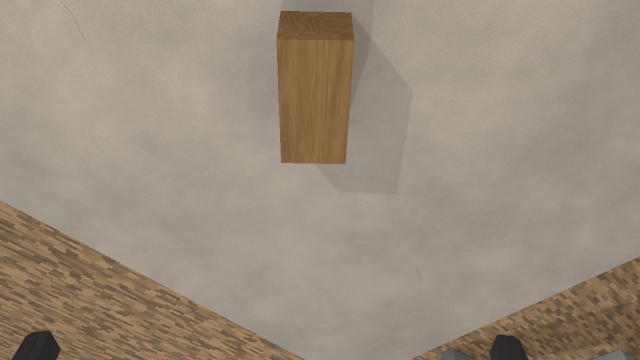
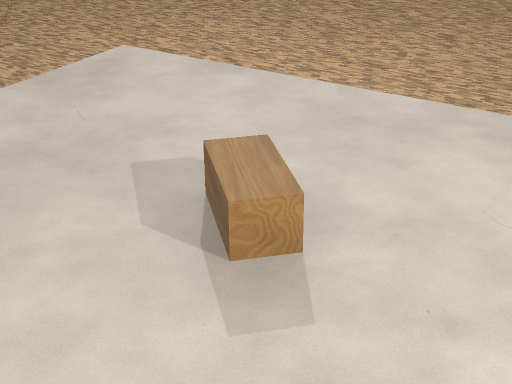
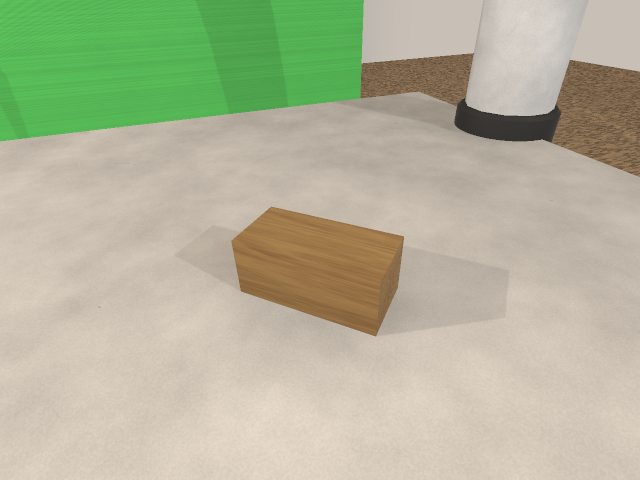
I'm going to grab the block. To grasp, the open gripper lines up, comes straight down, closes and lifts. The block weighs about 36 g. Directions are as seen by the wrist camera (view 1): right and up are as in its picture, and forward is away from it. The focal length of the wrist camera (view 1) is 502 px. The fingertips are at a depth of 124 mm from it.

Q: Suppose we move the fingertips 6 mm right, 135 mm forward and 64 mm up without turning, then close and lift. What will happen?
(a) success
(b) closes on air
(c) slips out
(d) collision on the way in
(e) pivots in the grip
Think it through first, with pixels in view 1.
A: Open fingertips: (204, 131) and (413, 133)
Their height above the table: 9 mm
Way in: clear.
The fingers overlap it by 19 mm from their tips.
Width at the pads: 31 mm
Once gripped, the pads press on it head-on.
Weight: about 36 g
Center of mass: (314, 91), 28 mm horizontally from the middle of where it's gripped
The pads can hold that.
Answer: a
